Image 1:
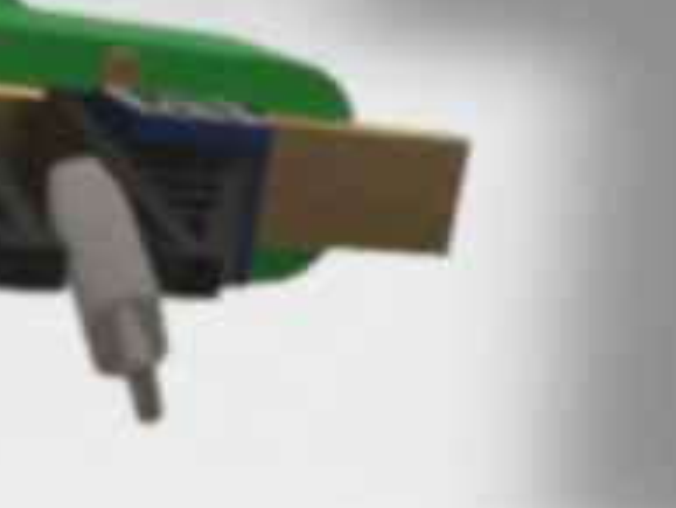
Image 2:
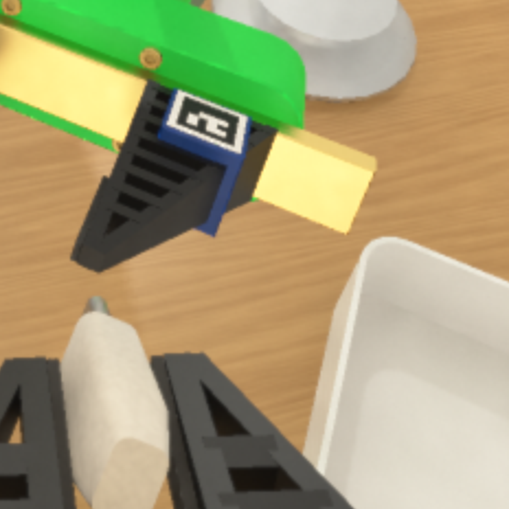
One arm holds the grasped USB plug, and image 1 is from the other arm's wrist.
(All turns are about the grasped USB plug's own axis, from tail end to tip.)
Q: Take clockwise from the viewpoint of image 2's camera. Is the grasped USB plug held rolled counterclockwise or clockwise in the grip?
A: clockwise
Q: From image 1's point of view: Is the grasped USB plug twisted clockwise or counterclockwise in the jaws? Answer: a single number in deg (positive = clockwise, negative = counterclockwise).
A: -24
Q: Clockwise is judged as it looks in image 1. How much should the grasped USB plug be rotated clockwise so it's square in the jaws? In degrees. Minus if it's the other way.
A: 24
